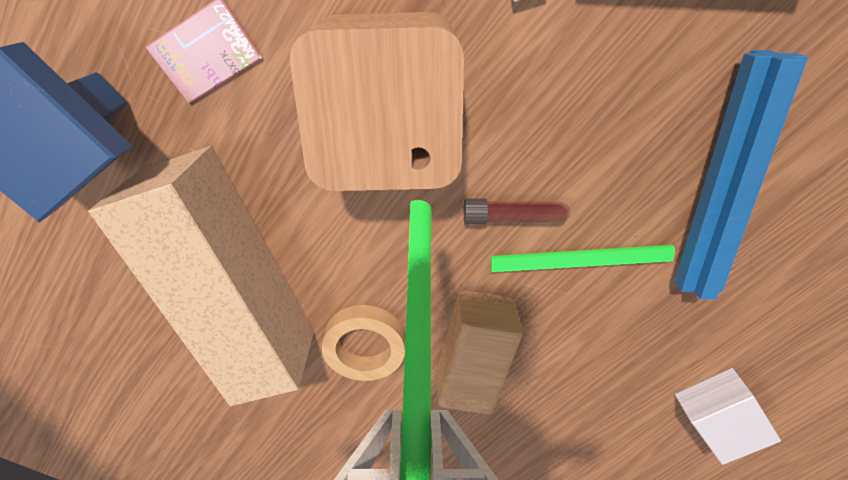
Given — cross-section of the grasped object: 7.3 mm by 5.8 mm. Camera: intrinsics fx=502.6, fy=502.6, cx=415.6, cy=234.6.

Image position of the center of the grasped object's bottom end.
(418, 209)
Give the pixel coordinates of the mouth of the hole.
(418, 158)
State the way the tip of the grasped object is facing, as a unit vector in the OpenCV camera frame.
[0.02, -0.74, 0.68]
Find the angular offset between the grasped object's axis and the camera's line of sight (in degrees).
45 degrees
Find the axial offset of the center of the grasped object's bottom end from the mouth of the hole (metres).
0.0288 m
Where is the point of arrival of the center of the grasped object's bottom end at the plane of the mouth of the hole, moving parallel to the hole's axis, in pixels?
(417, 170)
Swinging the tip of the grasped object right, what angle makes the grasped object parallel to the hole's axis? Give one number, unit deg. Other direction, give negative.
-1
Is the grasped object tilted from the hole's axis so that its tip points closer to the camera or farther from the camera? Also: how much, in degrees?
Closer, 18 degrees
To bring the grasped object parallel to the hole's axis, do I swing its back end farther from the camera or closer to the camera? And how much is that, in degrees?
Closer, 18 degrees
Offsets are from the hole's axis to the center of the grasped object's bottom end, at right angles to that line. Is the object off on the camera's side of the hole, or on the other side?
the other side
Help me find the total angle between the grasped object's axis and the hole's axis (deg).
18 degrees
